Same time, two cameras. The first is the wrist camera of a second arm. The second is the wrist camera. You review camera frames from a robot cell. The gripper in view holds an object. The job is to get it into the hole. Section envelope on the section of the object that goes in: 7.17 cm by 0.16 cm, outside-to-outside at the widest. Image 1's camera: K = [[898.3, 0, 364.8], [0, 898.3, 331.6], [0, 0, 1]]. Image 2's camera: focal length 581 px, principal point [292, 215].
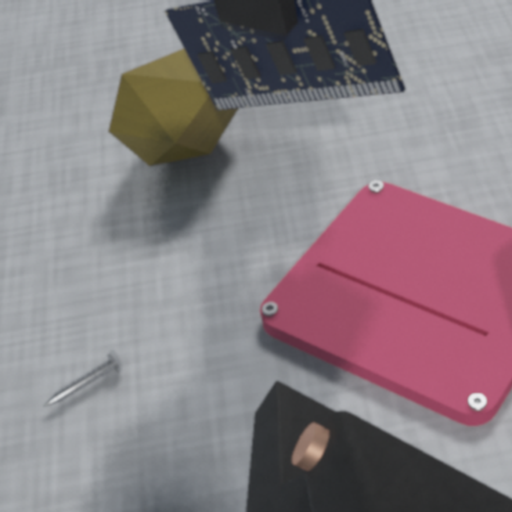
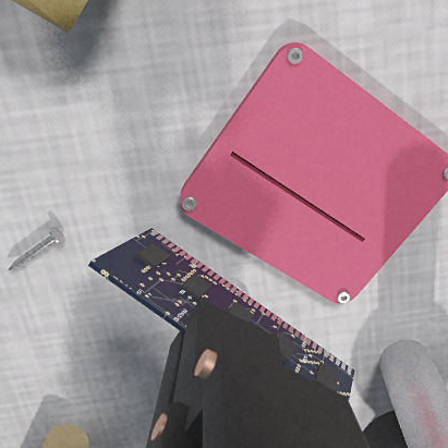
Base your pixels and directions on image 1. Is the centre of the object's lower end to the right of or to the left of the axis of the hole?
Left
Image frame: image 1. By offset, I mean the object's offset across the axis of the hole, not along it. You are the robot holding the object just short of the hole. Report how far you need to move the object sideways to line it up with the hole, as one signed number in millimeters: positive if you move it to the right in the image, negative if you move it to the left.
+24.7 mm
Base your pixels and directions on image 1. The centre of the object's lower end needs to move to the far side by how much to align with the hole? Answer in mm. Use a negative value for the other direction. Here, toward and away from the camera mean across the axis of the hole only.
-4.5
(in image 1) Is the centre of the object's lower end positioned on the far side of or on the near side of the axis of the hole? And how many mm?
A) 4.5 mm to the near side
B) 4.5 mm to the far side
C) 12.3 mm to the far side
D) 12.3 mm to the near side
B
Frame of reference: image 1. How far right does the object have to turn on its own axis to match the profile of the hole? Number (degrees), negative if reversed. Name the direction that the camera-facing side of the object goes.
-4
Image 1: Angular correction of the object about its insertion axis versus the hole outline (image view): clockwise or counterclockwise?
clockwise
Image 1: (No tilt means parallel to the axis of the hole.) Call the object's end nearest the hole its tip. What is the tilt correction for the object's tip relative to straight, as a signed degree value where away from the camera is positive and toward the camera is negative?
+12°
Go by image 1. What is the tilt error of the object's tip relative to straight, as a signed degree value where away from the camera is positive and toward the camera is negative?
-12°
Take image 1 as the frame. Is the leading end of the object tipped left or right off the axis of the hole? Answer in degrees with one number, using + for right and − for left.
17
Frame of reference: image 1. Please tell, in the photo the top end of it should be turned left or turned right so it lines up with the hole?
right
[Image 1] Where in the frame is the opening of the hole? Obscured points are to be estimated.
[399, 297]
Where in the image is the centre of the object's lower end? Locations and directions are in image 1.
[304, 100]
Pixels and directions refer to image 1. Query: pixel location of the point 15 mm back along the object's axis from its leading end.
[283, 55]
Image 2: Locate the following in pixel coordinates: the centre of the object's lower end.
[251, 300]
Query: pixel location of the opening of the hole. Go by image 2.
[300, 199]
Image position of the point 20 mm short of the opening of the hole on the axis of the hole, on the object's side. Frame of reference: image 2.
[306, 217]
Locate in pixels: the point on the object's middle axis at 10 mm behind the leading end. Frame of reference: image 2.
[241, 313]
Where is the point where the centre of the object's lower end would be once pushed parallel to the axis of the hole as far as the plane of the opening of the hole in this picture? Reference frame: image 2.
[243, 190]
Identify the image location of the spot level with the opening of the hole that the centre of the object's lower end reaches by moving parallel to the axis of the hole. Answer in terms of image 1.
[331, 295]
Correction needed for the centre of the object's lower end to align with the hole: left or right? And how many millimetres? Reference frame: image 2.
23.6 mm right
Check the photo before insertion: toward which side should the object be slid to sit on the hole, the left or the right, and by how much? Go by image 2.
The right, 23.6 mm
